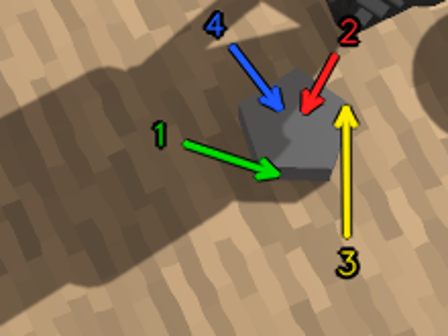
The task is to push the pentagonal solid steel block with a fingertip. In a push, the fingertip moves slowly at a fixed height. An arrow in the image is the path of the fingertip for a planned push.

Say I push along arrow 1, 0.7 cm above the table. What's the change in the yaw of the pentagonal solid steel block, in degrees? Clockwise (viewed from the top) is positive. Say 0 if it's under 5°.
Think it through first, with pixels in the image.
The push goes from (186, 144) to (276, 174).
In the image, it goes mostly right.
The center of mass is at (295, 128).
The push's line passes below the center of mass.
Pushing right, below the center of mass, turns it counterclockwise.
Answer: -33
